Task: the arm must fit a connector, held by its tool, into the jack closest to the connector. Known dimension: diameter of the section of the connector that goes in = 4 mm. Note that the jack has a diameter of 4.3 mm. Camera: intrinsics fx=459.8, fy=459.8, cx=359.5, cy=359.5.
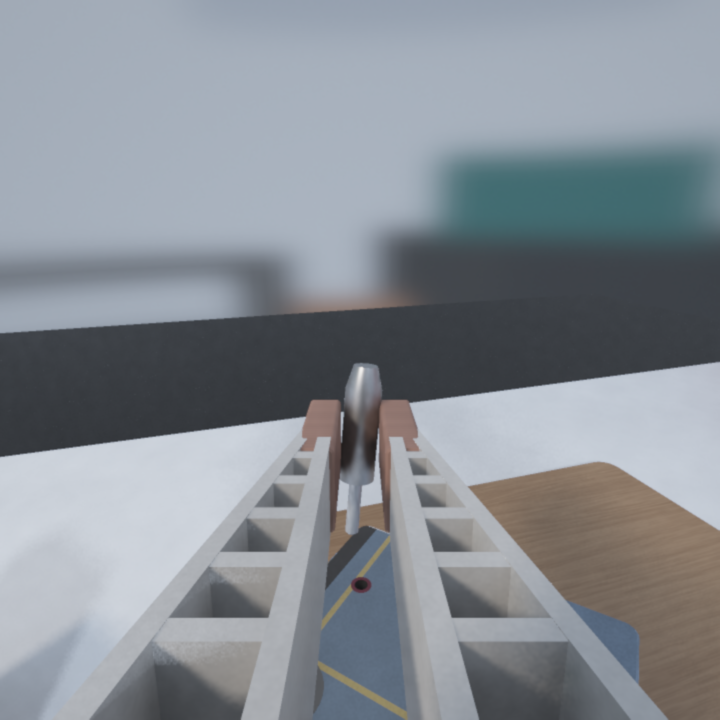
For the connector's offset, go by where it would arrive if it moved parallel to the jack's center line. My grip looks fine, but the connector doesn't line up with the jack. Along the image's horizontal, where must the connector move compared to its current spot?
To the right of it.
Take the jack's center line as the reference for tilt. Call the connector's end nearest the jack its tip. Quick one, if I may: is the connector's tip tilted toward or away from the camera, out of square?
Toward
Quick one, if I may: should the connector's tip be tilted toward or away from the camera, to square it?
Away
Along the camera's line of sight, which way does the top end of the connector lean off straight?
Away from the camera
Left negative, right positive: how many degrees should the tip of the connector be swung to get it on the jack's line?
5°
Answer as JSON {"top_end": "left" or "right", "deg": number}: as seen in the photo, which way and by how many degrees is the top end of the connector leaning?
{"top_end": "right", "deg": 5}
